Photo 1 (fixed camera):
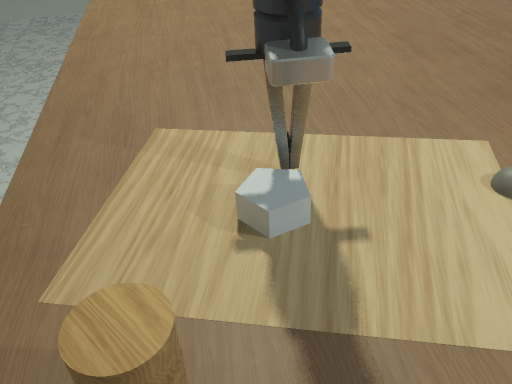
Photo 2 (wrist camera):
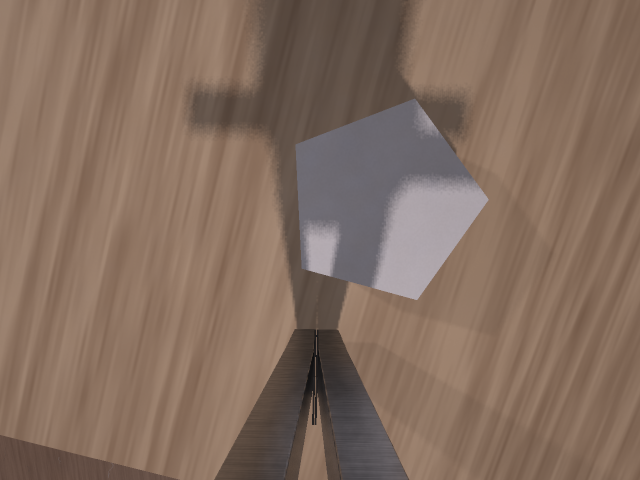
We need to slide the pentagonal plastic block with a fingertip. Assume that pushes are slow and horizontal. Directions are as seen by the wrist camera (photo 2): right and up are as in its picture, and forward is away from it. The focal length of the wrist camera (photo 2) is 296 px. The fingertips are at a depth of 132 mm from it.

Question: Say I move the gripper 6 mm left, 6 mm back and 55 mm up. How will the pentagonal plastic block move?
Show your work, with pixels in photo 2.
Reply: The push goes from [316, 347] to [302, 221].
In photo 2, it goes mostly up.
The center of mass is at [375, 204].
The push's line passes left of the center of mass.
Pushing up, left of the center of mass, turns it clockwise.
Answer: It slides, and turns clockwise by about 30° (seen from above).
